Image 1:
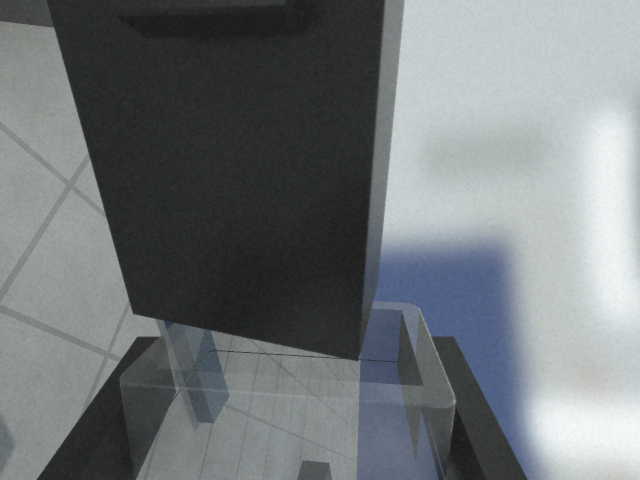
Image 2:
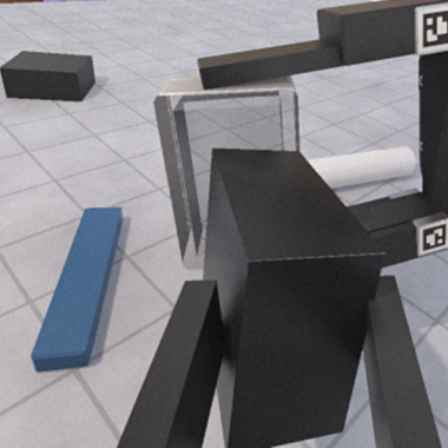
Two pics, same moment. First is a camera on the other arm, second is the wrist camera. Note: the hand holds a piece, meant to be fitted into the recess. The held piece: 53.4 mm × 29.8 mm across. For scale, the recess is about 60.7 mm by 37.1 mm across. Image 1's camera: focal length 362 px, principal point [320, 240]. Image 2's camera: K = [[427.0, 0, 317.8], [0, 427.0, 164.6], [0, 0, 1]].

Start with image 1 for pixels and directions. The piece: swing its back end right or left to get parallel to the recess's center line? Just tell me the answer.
Right
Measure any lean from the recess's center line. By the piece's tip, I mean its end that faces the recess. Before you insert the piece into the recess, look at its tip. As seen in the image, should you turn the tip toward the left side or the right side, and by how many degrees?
The left side, 2 degrees
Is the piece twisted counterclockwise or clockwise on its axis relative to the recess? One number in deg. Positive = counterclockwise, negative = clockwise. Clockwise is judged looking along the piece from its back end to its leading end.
-11
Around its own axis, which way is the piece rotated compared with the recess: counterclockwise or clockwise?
Clockwise
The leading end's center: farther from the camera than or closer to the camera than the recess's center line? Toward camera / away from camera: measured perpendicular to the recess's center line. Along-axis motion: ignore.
Closer
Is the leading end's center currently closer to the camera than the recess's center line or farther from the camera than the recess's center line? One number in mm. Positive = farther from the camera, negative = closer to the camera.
-2.9
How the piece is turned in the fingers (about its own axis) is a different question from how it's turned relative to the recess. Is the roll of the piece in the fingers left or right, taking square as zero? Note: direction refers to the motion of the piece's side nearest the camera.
Left
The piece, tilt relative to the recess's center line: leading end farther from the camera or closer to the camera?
Farther
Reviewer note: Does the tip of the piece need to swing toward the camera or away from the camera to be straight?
The tip needs to swing 11° toward the camera.
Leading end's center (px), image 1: [264, 297]
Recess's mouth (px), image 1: [296, 334]
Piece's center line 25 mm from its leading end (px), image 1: [257, 204]
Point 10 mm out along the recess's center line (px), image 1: [296, 300]
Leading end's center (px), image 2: [249, 219]
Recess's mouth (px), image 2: [236, 186]
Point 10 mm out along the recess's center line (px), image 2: [235, 198]
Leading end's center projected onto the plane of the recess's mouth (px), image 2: [250, 203]
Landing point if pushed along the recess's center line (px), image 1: [265, 341]
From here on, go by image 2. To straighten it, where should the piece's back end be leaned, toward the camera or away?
It should be leaned away from the camera.
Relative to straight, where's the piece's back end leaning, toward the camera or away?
It's leaning toward the camera.
